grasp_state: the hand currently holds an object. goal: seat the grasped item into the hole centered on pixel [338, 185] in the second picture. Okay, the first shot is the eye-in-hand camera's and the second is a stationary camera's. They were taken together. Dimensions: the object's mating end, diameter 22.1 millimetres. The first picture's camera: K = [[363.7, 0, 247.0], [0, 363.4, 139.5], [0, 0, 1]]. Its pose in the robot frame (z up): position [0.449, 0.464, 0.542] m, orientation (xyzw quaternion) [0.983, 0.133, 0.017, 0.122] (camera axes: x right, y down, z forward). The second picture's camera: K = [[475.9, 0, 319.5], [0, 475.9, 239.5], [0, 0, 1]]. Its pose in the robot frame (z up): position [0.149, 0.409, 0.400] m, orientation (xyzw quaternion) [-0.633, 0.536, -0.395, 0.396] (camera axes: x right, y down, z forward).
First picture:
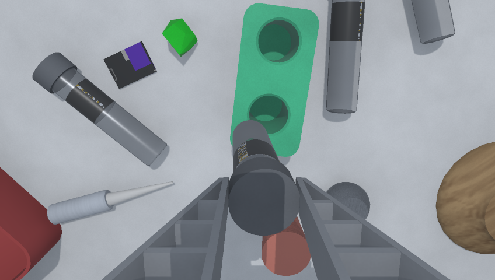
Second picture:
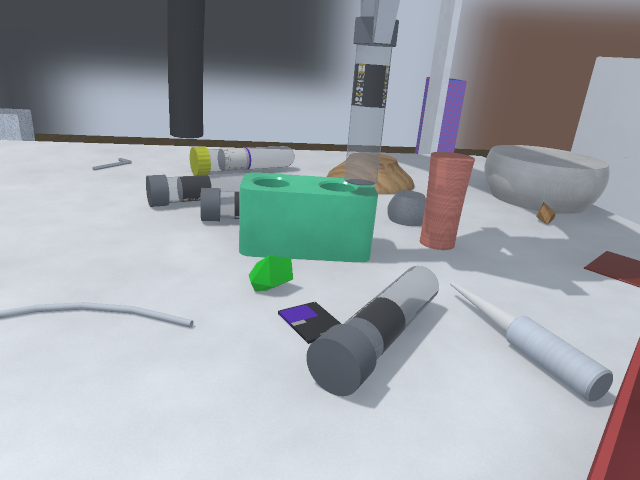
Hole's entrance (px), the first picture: (268, 115)
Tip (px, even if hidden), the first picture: (249, 136)
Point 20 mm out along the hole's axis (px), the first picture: (270, 121)
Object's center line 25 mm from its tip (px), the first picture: (252, 147)
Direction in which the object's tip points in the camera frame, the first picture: [-0.05, -0.25, 0.97]
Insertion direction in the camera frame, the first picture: [0.00, -0.25, 0.97]
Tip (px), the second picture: (360, 182)
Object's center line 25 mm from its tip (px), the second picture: (364, 145)
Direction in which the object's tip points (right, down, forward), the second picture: [-0.07, 0.94, 0.33]
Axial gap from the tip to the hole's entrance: 7 mm
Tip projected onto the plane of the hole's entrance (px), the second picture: (359, 191)
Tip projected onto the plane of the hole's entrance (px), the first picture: (249, 134)

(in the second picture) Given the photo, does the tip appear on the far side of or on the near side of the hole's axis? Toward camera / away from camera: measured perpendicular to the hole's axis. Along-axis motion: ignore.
Near side

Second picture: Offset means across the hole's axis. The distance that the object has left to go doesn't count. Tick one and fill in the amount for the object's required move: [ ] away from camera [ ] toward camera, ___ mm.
Away from camera, 9 mm

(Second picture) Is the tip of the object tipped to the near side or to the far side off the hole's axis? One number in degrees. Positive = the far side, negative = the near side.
-3

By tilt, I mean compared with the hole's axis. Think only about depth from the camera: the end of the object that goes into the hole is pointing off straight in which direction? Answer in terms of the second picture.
Toward the camera
